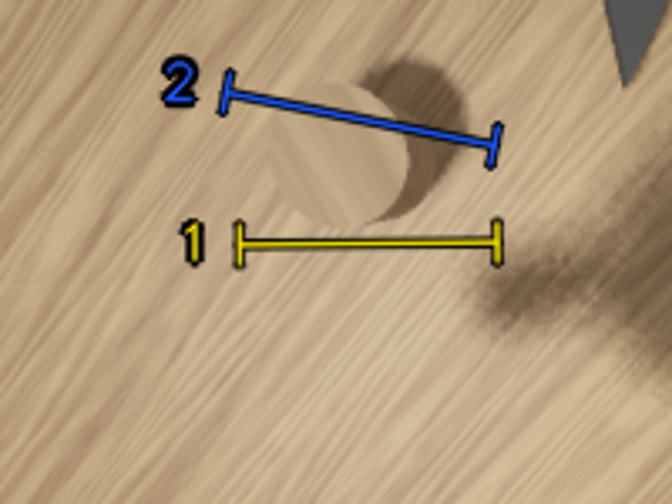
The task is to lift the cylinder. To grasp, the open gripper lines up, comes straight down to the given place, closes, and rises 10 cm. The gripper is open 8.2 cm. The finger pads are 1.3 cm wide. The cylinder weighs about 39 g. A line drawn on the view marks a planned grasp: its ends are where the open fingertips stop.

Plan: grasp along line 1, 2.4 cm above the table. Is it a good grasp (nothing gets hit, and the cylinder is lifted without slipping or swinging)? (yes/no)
no
